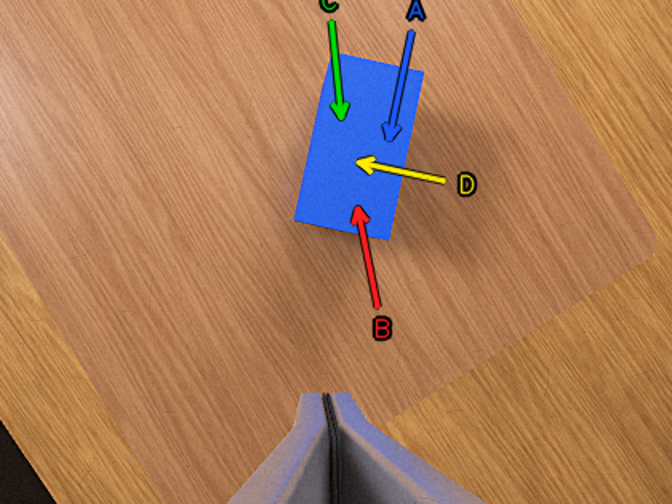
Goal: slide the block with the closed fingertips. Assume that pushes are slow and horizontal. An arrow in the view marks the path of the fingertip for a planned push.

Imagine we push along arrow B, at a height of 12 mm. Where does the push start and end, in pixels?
From [377, 306] to [357, 208]

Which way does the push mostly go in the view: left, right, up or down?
up

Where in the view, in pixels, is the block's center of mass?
[351, 154]

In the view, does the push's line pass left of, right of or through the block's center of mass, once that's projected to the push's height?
Through it

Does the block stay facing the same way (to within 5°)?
Yes.
